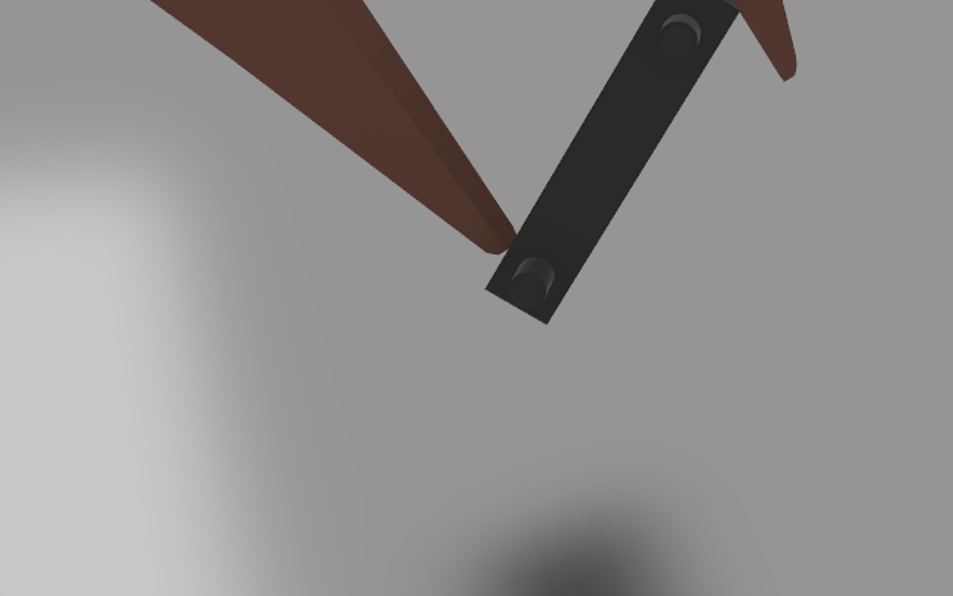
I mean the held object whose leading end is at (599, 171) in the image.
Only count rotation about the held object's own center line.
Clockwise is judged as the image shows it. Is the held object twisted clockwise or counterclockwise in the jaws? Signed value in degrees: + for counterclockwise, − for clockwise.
27

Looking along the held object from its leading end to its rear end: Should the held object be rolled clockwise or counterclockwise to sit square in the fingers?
clockwise
